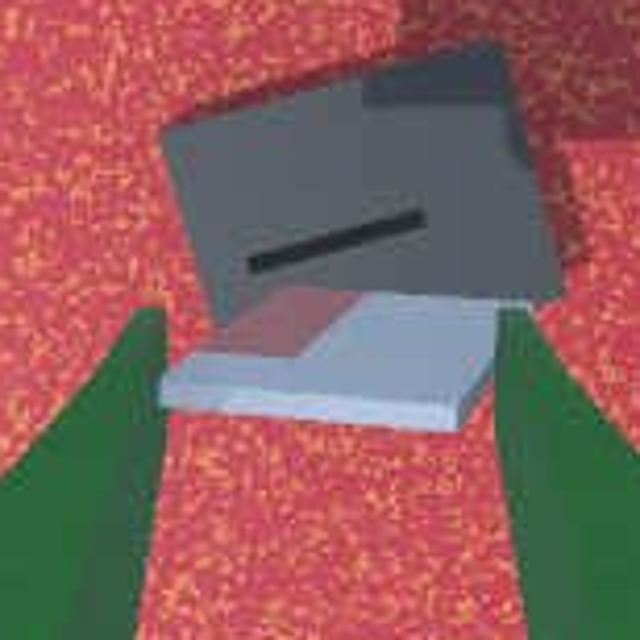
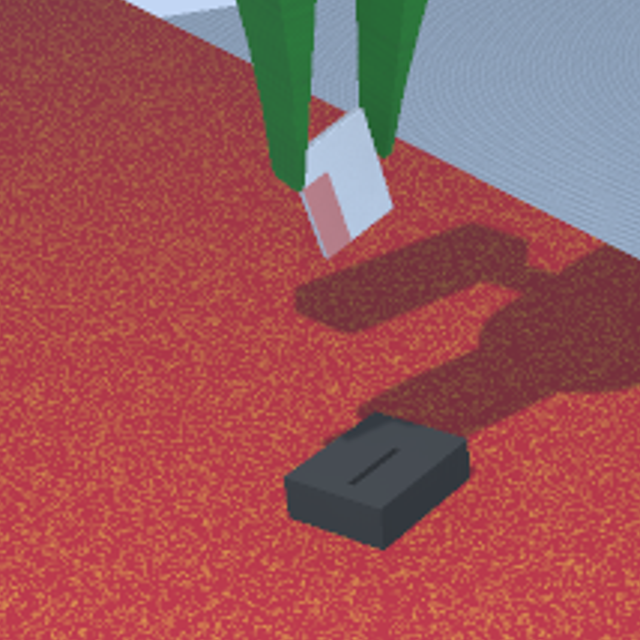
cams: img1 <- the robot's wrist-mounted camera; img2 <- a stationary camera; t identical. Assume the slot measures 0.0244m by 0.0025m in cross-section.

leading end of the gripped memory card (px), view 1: (405, 304)
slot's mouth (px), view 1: (336, 241)
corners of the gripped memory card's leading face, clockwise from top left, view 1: (281, 285), (534, 302), (534, 324), (282, 307)
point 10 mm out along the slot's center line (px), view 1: (342, 248)
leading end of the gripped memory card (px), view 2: (358, 232)
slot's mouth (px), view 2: (374, 466)
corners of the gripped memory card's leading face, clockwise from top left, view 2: (323, 256), (388, 205), (393, 208), (328, 259)
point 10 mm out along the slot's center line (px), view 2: (372, 437)
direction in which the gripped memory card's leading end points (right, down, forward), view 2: [0.18, 0.54, 0.82]
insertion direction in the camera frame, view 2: [0.02, 0.79, 0.61]
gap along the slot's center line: 72.4 mm
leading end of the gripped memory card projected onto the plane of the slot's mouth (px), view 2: (377, 464)
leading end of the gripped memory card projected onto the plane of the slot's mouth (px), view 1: (347, 239)

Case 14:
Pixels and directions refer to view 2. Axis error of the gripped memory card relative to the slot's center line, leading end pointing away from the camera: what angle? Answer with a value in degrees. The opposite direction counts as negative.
18

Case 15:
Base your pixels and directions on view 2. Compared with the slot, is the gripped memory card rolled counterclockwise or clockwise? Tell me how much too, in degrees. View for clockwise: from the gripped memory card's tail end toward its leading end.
16 degrees clockwise

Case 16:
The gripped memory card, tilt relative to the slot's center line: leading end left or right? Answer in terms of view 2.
right

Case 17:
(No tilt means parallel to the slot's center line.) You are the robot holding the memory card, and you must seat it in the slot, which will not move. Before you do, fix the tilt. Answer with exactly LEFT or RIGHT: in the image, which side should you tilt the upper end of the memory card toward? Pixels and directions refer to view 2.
RIGHT
